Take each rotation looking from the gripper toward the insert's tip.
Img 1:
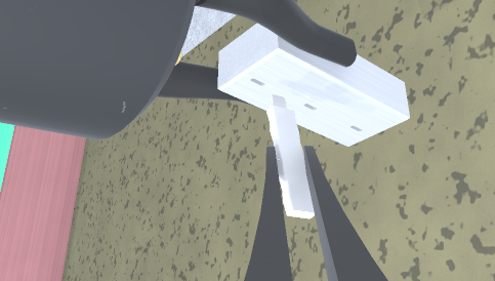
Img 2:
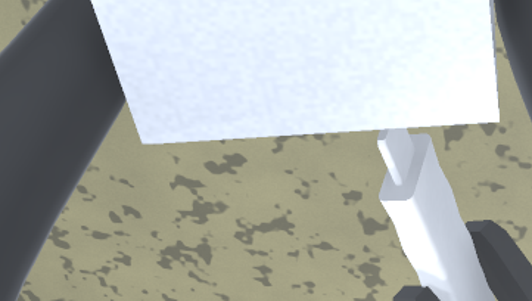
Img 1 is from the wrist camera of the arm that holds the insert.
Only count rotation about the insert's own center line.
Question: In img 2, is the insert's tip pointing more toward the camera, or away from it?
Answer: Toward

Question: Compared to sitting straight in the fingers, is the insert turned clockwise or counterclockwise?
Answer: Clockwise

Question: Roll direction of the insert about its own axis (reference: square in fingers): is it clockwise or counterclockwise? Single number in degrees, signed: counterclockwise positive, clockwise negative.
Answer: -28
